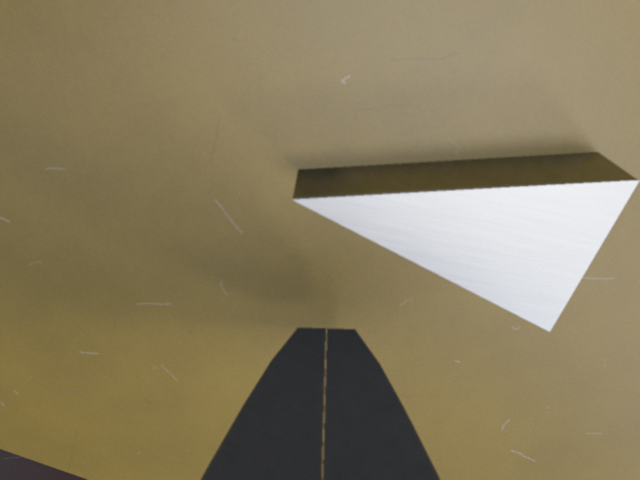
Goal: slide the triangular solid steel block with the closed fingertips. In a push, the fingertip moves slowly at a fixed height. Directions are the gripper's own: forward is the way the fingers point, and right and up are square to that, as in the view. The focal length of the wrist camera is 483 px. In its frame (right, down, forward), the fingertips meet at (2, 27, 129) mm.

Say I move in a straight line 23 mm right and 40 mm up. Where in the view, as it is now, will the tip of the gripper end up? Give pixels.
(432, 209)

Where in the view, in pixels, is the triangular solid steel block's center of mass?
(483, 224)

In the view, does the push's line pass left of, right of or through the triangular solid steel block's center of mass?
Left of it

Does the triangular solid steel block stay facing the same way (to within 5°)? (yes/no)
no

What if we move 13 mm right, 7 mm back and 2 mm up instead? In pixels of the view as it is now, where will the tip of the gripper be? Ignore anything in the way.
(376, 355)

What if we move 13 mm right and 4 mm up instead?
(374, 332)

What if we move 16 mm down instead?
(324, 384)
